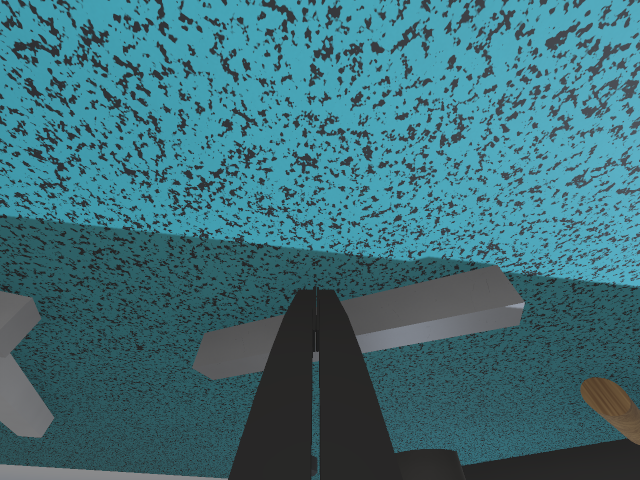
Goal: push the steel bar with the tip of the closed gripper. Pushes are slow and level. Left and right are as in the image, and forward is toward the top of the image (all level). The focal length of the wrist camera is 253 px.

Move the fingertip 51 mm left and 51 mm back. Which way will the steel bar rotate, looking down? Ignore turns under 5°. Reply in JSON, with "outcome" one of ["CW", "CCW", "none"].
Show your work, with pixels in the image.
The push goes from (316, 299) to (226, 353).
In the image, it goes mostly left.
The center of mass is at (337, 329).
The push's line passes above the center of mass.
Pushing left, above the center of mass, turns it counterclockwise.
Answer: {"outcome": "CCW"}
